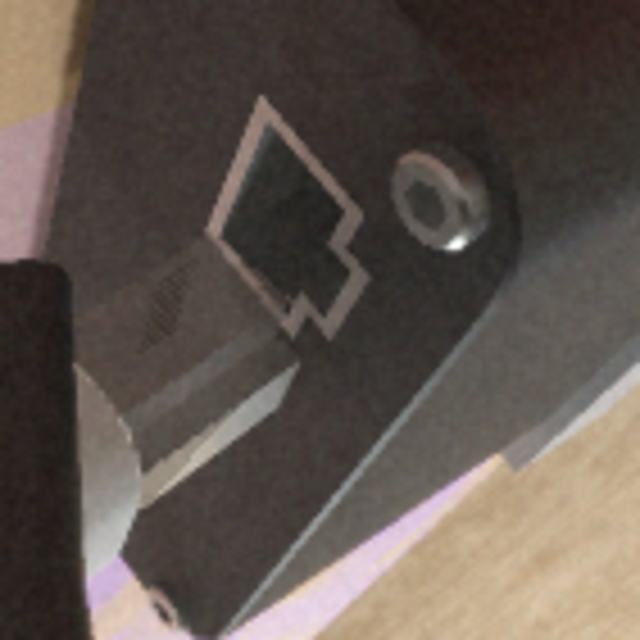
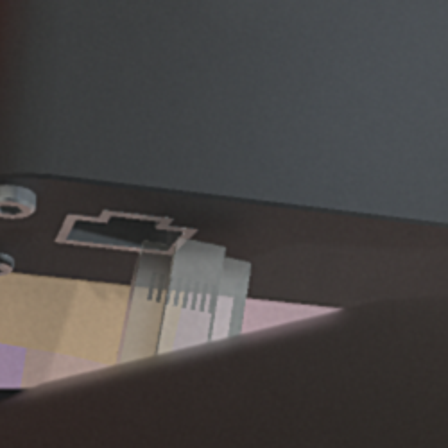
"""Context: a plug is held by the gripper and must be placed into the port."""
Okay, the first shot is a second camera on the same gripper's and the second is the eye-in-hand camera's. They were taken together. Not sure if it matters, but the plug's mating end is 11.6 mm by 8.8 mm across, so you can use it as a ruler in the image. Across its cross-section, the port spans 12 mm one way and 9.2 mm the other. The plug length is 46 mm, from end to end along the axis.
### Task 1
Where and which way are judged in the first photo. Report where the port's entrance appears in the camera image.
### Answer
(278, 223)
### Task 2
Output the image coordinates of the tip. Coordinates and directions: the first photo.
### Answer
(228, 324)
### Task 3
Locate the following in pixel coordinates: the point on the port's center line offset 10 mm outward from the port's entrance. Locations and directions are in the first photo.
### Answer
(143, 300)
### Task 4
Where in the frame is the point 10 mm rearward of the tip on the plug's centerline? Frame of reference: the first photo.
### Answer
(116, 401)
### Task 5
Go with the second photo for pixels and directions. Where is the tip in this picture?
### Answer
(191, 262)
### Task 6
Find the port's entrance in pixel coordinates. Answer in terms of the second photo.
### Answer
(123, 235)
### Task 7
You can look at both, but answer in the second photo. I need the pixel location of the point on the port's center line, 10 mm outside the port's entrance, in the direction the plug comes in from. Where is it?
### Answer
(118, 322)
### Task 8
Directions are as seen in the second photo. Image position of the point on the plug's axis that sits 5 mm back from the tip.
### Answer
(184, 303)
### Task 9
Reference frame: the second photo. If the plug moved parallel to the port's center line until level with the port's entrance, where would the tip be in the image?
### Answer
(192, 238)
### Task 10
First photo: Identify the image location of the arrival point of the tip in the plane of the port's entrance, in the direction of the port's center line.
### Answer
(262, 304)
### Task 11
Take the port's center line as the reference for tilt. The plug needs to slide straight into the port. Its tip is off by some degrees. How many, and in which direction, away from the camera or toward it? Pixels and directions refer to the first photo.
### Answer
11 degrees, away from the camera.
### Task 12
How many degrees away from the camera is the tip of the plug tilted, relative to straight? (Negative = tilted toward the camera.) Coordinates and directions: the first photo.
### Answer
11°
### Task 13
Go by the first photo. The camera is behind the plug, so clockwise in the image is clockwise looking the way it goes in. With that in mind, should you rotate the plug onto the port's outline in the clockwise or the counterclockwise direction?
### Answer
Rotate it in the clockwise direction.
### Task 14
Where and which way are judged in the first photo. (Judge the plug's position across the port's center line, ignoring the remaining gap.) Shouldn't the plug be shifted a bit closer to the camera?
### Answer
Yes
